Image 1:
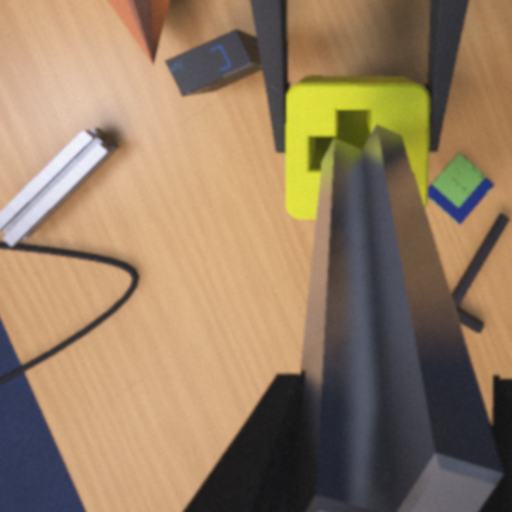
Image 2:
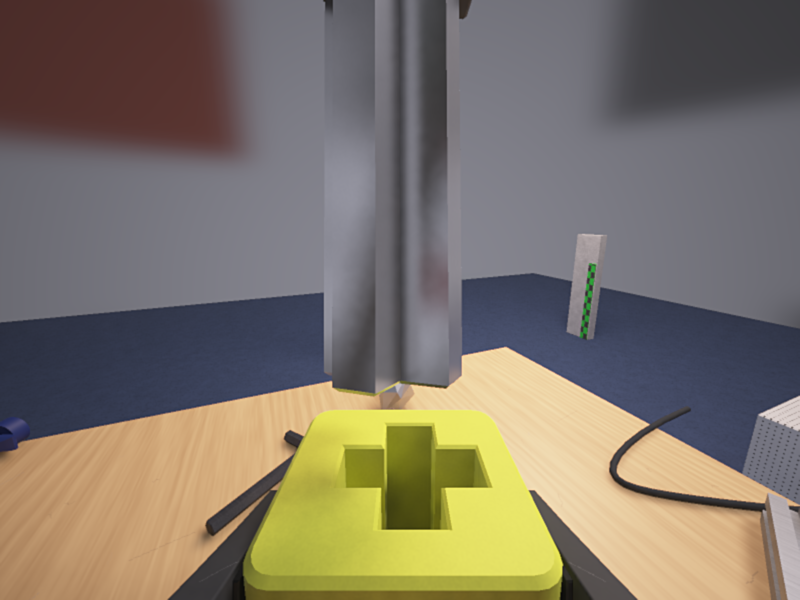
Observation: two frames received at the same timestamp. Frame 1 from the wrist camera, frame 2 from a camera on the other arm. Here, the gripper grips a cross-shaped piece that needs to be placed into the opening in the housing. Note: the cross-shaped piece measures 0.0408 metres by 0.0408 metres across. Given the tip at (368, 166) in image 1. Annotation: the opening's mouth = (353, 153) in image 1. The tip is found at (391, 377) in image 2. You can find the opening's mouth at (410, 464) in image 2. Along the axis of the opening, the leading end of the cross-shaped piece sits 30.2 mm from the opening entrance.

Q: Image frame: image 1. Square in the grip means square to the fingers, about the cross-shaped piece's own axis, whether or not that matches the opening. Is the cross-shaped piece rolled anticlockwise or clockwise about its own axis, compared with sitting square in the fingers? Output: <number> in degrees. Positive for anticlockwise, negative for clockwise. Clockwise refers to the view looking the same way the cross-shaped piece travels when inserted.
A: -27
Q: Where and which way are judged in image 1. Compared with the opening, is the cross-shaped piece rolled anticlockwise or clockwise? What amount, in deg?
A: Clockwise, 25°
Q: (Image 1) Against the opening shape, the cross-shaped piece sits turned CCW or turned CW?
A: CW
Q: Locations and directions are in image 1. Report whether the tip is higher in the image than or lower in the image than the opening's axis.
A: Higher
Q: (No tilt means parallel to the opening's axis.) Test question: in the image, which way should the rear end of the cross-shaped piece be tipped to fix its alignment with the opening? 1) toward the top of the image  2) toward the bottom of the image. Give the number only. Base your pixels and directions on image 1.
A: 1
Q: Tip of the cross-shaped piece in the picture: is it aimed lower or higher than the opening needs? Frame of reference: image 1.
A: higher
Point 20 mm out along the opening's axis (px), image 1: (354, 162)
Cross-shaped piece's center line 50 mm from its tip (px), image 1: (375, 226)
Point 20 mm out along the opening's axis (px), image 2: (410, 407)
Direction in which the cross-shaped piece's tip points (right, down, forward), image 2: [0.00, 1.00, -0.03]
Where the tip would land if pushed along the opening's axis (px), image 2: (391, 466)
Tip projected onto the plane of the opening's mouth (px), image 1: (365, 151)
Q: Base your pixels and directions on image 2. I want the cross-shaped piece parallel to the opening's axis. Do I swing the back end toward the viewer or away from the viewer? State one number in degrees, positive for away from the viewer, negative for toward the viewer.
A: -11
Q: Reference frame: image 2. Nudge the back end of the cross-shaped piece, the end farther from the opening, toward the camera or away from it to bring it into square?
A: Toward the camera
